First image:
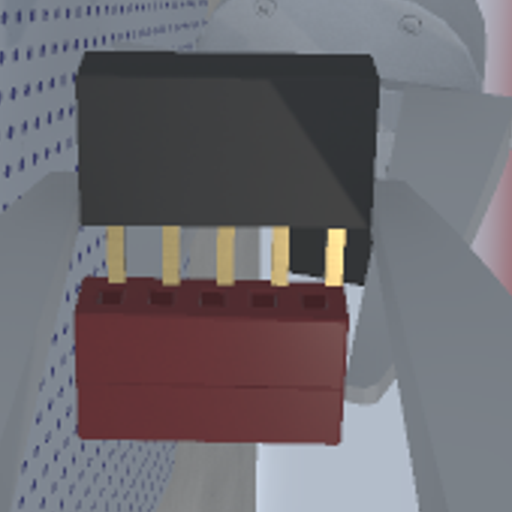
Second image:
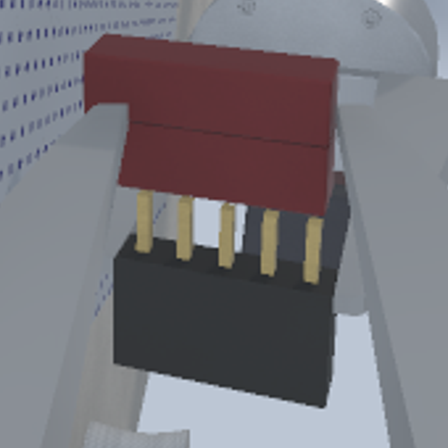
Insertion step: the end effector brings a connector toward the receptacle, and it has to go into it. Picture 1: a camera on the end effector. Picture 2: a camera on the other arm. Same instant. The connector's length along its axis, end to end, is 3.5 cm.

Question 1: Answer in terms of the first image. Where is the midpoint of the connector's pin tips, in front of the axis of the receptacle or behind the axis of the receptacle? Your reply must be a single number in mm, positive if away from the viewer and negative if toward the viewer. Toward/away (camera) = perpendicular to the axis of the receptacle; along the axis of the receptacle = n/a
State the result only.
-6.7

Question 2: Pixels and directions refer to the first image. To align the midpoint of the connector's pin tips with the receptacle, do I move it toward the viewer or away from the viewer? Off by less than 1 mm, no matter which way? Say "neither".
Away

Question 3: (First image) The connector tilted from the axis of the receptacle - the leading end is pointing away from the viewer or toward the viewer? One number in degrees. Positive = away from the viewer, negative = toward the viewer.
-1.4

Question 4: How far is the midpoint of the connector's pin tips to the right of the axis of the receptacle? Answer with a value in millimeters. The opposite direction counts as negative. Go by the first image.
1.9

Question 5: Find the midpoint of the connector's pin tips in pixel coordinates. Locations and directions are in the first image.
(225, 280)

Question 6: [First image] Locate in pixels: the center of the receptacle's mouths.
(212, 297)

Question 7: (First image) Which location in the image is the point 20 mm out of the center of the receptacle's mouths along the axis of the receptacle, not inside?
(214, 184)

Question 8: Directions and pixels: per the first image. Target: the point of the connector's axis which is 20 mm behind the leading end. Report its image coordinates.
(226, 158)

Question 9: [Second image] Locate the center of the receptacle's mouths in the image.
(208, 184)

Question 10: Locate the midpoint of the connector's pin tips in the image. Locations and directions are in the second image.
(228, 206)

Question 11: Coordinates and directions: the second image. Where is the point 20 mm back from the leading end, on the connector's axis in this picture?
(224, 303)

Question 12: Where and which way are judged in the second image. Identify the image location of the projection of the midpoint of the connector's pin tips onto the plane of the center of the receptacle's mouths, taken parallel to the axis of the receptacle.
(229, 167)

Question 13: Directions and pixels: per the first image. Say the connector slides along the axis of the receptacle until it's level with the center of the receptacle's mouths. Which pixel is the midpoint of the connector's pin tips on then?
(224, 324)
